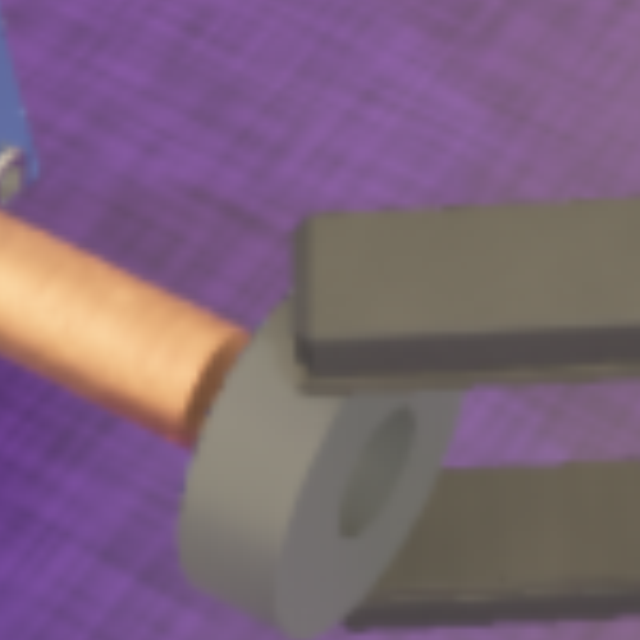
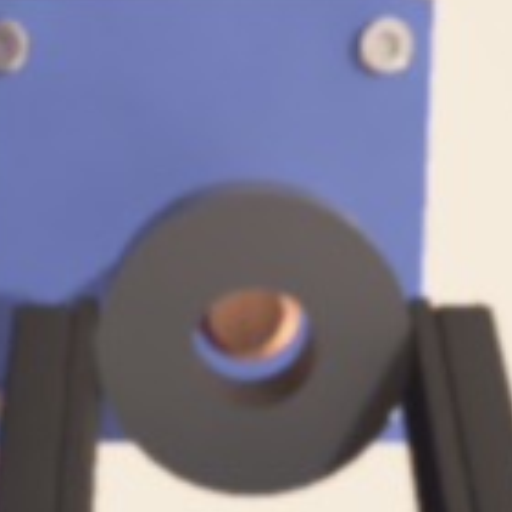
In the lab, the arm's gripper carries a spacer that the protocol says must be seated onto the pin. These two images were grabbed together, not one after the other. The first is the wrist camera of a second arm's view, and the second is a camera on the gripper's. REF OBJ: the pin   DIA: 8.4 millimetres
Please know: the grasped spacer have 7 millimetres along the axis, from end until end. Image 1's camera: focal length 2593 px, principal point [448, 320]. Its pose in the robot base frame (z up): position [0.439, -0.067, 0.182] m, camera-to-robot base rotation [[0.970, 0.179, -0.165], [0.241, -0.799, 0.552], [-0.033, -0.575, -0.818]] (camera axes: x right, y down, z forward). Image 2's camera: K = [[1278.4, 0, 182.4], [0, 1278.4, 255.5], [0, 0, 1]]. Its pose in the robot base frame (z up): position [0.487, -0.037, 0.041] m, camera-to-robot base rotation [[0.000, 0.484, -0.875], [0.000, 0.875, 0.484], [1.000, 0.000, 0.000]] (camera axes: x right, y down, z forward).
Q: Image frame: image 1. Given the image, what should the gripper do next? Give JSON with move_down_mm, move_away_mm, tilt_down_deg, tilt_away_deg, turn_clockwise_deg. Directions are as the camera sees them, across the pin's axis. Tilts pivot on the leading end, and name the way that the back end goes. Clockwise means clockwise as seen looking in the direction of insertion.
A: {"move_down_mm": -0.2, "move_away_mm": 0.0, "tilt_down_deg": 0, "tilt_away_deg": 0, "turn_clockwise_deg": 0}
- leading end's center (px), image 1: [279, 424]
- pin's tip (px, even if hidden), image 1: [234, 399]
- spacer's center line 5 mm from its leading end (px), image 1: [346, 458]
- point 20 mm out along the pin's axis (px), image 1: [509, 535]
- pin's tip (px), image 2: [247, 314]
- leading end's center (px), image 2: [248, 323]
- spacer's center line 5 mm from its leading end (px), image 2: [252, 341]
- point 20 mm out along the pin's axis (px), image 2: [262, 392]
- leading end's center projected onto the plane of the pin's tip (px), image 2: [246, 312]
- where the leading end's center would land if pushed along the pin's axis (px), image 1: [233, 401]
